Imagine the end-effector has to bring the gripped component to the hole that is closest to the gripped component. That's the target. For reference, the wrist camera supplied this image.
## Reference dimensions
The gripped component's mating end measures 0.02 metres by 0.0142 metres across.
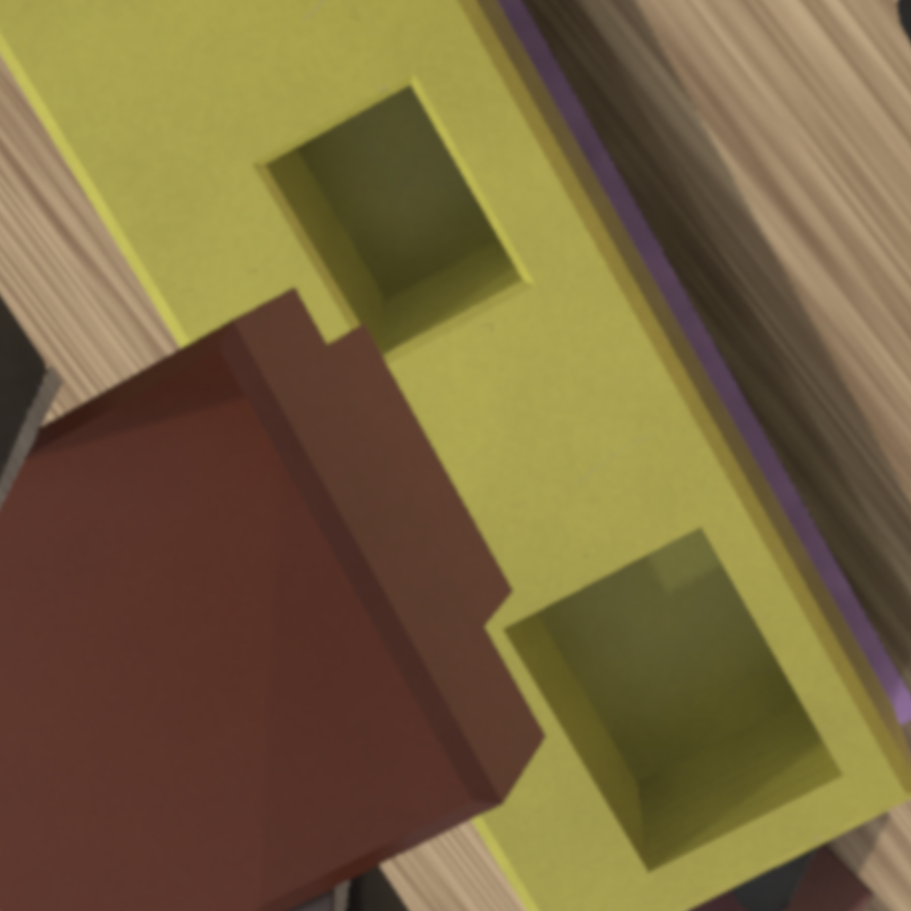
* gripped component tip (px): (347, 505)
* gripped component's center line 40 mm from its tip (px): (151, 672)
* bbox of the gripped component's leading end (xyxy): [184, 322, 513, 684]
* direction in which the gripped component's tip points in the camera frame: [0.21, -0.15, 0.97]
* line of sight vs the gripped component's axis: 20°

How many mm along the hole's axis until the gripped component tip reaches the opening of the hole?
Can't tell exactly from nearly end-on: roughly 70 to 97 mm. A side view would settle it.
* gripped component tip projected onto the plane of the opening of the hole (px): (385, 208)
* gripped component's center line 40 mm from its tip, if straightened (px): (313, 771)

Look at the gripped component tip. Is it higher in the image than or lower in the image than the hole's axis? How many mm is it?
higher, 1.6 mm

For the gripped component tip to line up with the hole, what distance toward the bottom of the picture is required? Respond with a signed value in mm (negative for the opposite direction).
1.6

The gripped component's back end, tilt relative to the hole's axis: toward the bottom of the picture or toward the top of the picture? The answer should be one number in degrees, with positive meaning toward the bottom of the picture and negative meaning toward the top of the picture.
-7

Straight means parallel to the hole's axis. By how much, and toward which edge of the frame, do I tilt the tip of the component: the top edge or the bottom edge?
7° toward the top edge

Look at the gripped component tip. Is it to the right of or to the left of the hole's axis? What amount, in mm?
left, 0.8 mm

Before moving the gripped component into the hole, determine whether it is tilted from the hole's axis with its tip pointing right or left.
right

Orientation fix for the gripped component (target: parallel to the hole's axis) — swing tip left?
yes
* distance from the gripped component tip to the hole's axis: 1.8 mm
